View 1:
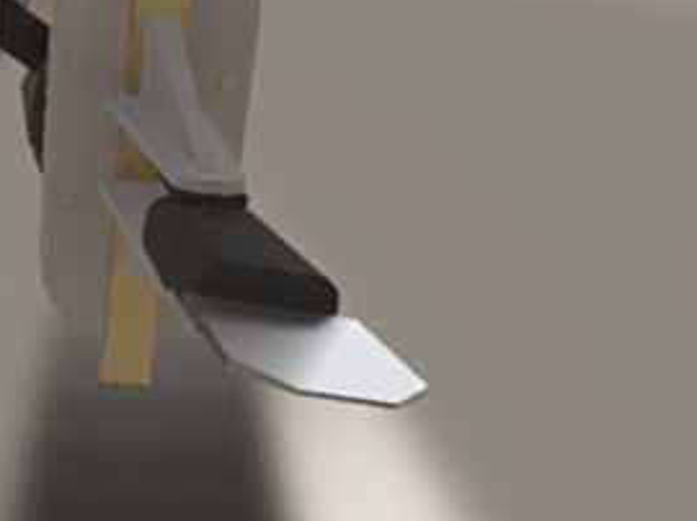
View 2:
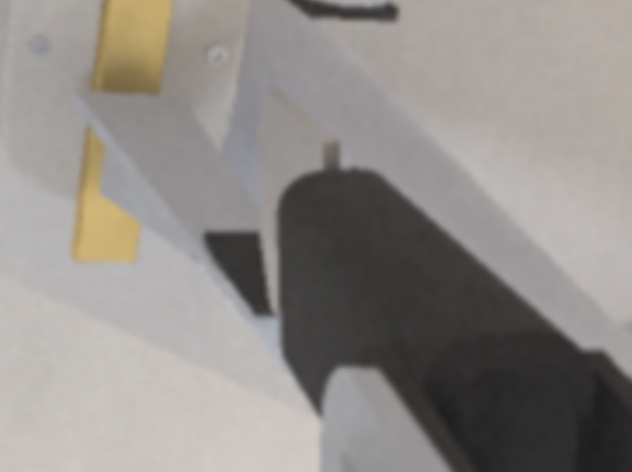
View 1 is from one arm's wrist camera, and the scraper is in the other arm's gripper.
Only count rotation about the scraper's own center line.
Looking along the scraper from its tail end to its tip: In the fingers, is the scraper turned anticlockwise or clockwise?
anticlockwise
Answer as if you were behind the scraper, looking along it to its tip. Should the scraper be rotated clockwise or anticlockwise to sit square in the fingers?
clockwise
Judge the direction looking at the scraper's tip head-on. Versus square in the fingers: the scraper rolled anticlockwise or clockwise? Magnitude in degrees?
clockwise, 6°
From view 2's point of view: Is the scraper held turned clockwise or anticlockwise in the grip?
anticlockwise
